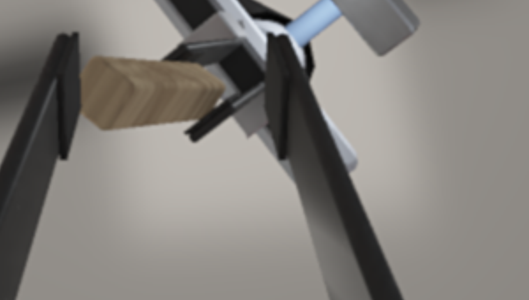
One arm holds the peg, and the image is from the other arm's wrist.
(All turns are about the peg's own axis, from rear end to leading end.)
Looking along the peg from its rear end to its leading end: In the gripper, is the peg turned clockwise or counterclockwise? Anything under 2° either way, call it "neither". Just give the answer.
clockwise

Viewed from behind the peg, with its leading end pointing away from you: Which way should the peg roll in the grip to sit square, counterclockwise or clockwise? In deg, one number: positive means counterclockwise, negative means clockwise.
+18.6

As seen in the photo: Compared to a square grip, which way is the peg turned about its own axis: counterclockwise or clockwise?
counterclockwise

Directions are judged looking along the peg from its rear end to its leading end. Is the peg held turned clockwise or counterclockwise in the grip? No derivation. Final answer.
clockwise

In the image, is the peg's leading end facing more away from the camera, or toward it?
toward
